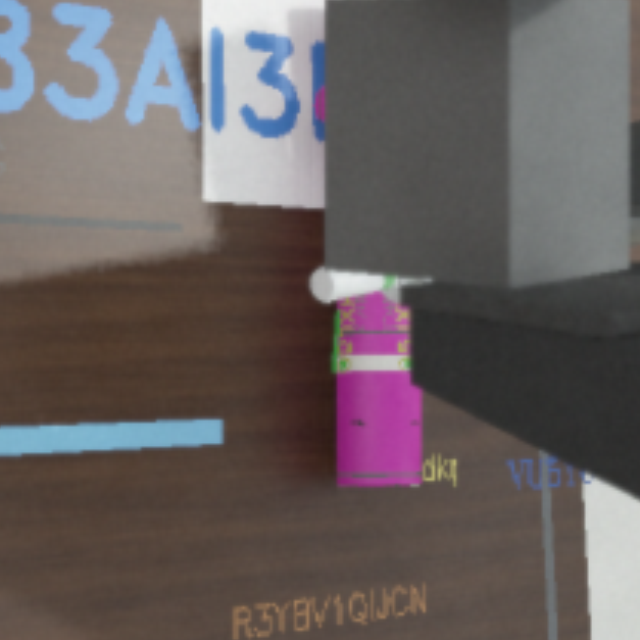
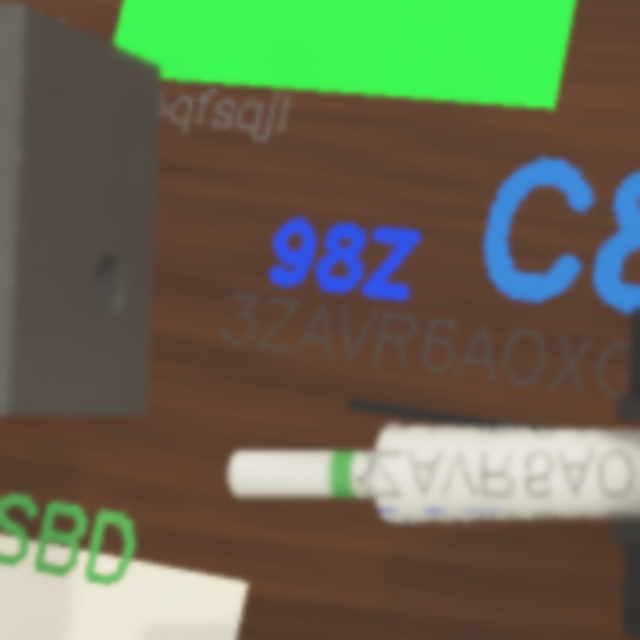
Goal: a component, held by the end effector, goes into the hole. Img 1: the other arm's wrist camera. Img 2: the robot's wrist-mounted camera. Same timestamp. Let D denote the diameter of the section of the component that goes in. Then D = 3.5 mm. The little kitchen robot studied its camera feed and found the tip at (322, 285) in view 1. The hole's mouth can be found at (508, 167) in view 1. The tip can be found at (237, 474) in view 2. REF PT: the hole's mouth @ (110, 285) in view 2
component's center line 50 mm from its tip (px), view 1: (587, 232)
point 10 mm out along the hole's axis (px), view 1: (566, 164)
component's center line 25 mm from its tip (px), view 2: (549, 473)
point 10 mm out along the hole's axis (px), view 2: (253, 288)
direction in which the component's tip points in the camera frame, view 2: [-0.97, 0.02, 0.23]
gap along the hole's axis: 0.2 mm
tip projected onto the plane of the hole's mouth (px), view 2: (235, 473)
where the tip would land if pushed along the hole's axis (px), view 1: (320, 285)
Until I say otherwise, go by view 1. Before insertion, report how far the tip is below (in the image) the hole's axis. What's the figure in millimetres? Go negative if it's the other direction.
9.6
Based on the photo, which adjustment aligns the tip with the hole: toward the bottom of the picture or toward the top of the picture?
up
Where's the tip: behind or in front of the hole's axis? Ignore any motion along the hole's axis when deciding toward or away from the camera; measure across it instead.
behind
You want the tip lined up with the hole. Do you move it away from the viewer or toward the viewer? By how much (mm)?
toward, 25.6 mm
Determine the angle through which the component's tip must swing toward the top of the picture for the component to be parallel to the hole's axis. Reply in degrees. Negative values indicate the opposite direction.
2
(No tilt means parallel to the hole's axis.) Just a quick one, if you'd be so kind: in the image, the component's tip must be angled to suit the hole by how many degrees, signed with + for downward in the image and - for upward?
-2°
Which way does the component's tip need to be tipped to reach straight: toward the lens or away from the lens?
Toward the lens, by 2°.
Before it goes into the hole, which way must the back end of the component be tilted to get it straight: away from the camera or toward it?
The back end must be tilted 2° away from the camera.
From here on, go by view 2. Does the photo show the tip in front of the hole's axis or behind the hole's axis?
behind
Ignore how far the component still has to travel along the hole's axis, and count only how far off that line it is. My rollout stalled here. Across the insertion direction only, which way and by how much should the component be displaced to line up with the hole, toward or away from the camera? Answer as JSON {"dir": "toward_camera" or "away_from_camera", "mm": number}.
{"dir": "toward_camera", "mm": 24.0}
